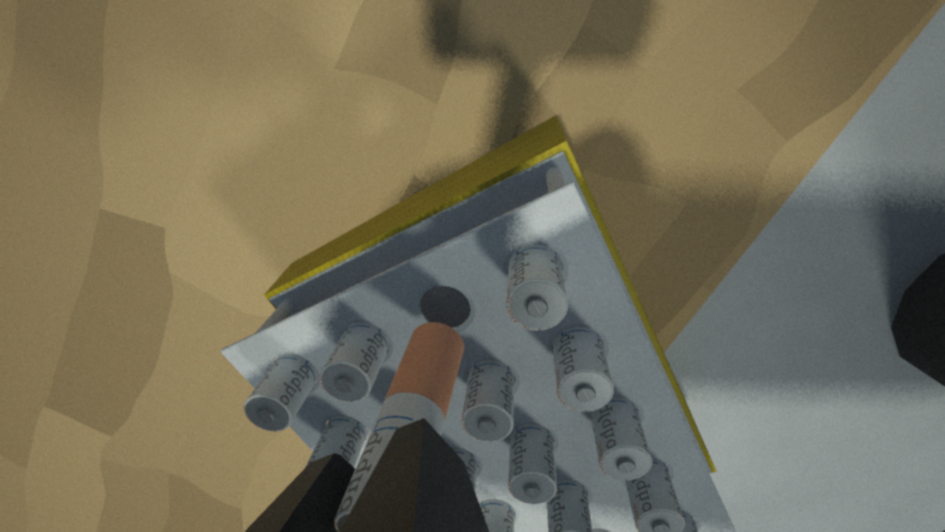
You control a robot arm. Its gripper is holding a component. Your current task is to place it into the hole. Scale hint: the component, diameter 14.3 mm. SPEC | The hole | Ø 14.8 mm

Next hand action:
Swing the component's tail end 2° to the right and 6° nearer to the camera, pivoting on its tip. Move the component 1 mm to the left and 3 mm nearer to the camera. Then slide it straight in.
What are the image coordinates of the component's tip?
(437, 342)
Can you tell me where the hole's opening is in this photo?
(444, 309)
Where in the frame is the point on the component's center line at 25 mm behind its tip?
(411, 418)
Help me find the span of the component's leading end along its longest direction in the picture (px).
54 px
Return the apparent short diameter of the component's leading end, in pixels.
39 px
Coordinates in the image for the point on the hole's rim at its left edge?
(419, 302)
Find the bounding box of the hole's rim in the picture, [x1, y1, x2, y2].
[419, 287, 470, 331]
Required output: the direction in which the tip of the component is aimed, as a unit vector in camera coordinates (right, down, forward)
[0.17, -0.53, 0.83]
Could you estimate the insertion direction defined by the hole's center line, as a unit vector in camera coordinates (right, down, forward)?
[0.10, -0.45, 0.89]
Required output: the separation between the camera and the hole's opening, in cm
13.2 cm
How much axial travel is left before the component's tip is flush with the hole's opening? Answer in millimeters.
12 mm
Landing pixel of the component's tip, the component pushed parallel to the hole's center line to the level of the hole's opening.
(444, 317)
